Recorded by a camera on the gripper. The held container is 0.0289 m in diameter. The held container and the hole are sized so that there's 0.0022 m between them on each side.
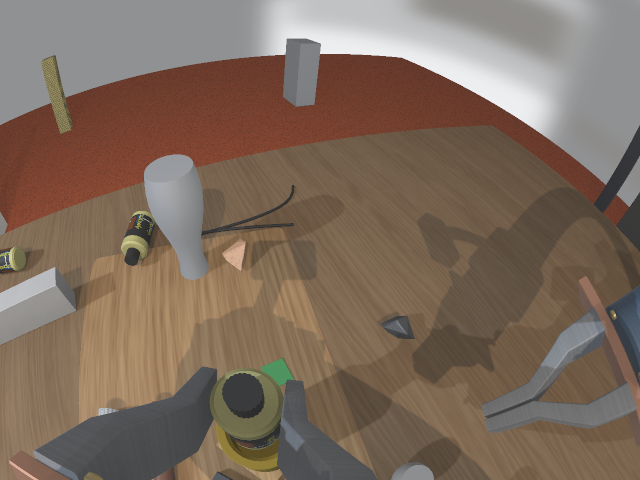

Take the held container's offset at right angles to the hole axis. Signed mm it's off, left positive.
1.5 mm
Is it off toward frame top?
Yes
